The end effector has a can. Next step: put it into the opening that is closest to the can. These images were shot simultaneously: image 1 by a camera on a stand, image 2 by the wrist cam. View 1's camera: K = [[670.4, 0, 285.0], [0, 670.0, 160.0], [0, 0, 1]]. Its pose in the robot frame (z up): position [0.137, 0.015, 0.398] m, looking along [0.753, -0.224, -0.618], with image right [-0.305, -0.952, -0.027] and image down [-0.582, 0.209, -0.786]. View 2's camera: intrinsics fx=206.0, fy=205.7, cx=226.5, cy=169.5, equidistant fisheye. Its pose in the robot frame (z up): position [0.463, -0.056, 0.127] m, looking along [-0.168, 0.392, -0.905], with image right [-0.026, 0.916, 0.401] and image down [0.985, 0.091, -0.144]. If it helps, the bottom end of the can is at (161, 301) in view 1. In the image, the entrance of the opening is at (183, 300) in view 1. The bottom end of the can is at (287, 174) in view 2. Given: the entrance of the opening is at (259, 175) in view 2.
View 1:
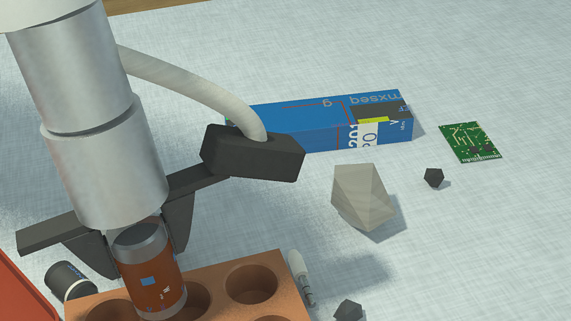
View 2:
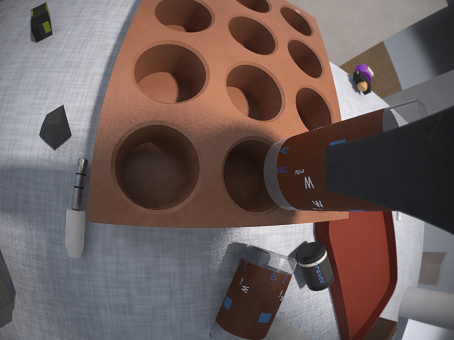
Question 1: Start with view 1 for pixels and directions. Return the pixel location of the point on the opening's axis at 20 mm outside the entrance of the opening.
(179, 280)

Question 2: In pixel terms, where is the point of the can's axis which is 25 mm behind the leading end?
(152, 276)

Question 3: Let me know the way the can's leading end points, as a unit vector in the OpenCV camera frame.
[0.13, 0.77, 0.62]

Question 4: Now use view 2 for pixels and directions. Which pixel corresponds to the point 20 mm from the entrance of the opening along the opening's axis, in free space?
(285, 169)

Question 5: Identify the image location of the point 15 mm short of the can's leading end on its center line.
(310, 171)

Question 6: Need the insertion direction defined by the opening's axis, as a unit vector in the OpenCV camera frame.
[-0.40, 0.14, 0.90]

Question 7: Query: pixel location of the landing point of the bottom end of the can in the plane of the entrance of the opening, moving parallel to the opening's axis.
(281, 175)

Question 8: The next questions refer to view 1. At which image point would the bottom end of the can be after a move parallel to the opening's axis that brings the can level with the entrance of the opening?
(162, 306)

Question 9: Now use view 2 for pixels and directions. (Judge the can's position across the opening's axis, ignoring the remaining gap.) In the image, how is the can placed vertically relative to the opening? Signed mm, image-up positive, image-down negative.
-3 mm

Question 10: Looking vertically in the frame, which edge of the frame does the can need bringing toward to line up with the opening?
The top edge

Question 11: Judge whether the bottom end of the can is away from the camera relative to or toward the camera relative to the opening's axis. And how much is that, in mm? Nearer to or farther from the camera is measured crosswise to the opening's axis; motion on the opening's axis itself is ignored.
14 mm away

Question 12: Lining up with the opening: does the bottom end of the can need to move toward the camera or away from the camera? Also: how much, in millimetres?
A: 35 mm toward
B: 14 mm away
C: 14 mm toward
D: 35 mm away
C

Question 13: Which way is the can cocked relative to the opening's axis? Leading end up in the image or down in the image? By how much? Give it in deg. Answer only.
2.7° up

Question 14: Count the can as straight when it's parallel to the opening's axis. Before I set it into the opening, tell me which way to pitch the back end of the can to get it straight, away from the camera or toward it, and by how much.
Toward the camera by 5.3°

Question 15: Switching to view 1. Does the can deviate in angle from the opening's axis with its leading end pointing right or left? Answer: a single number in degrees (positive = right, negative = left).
5.8

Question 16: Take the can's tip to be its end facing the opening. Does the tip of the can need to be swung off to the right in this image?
No.

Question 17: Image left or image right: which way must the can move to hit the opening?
Image right

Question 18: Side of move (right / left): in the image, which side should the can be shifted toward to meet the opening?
Right
